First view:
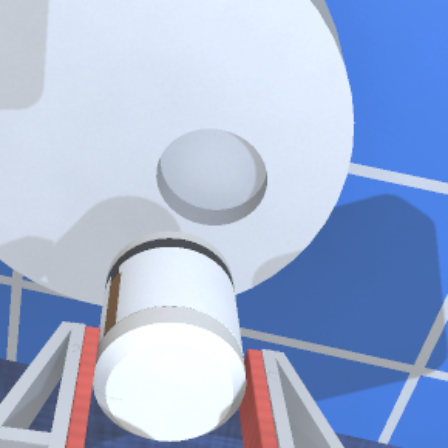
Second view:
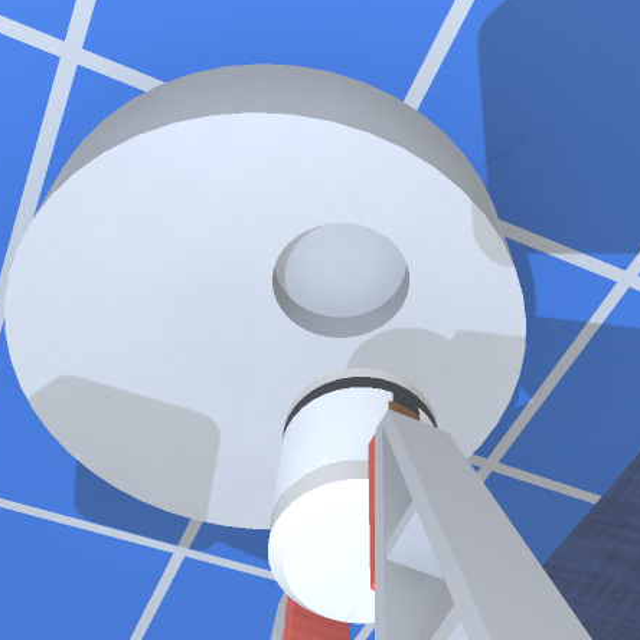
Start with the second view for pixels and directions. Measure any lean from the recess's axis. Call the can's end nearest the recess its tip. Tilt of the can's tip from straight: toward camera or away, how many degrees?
Away, 8°
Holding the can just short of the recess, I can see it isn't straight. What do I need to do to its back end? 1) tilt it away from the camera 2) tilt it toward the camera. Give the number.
1
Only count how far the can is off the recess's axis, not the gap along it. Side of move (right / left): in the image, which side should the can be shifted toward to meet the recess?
Left
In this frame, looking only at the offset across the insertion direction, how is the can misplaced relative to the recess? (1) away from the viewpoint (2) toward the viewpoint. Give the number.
1
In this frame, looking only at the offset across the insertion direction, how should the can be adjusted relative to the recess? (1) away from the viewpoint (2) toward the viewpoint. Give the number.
2
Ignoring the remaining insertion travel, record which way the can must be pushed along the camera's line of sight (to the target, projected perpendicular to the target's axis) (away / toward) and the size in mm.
Toward, 6.0 mm
